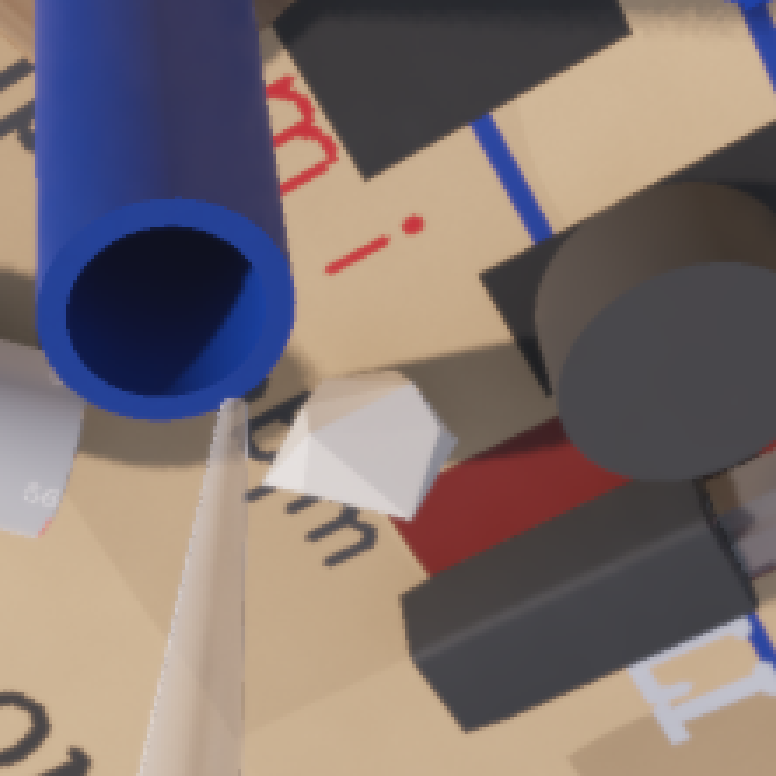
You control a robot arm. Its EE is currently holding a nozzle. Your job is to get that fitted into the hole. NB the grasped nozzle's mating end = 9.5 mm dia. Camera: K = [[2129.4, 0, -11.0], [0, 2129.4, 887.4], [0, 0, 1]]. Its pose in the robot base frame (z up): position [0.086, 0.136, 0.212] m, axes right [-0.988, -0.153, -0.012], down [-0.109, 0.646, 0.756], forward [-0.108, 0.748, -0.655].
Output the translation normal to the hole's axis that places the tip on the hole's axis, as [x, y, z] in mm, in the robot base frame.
[2.5, 6.9, 0.0]
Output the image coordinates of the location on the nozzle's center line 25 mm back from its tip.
(198, 709)
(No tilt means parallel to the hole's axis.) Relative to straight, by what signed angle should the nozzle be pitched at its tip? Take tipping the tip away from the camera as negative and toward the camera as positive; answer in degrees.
-13°
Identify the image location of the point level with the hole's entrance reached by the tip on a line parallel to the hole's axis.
(217, 242)
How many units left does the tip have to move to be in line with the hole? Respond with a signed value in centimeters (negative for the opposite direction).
0.44
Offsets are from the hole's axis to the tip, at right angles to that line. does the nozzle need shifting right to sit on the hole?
no
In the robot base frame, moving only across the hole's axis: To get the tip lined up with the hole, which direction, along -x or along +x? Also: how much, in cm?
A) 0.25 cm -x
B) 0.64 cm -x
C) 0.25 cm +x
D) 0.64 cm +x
C
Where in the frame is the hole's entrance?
(165, 314)
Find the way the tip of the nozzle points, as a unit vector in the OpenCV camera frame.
[0.14, -0.88, 0.45]
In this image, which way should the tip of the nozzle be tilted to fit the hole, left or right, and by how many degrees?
Left, 10 degrees
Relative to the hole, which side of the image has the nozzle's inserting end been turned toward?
Right
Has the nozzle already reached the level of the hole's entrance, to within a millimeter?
no
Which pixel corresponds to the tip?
(234, 407)
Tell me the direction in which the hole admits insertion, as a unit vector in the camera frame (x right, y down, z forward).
[0.01, -0.76, 0.65]
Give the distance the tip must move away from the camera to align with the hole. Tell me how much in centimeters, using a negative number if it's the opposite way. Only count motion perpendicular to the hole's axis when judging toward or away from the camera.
0.58
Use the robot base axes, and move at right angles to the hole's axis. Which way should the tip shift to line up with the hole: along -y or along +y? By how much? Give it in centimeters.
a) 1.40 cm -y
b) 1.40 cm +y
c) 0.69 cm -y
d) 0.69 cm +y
d
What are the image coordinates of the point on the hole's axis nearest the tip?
(177, 480)
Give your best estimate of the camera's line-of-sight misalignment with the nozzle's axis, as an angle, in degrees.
50 deg
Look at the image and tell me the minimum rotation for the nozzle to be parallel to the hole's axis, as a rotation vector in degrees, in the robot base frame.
[15, -6, 0]
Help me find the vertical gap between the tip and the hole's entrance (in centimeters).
2.06 cm
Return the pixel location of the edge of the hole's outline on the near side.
(157, 226)
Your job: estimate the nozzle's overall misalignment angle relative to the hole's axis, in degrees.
16 deg
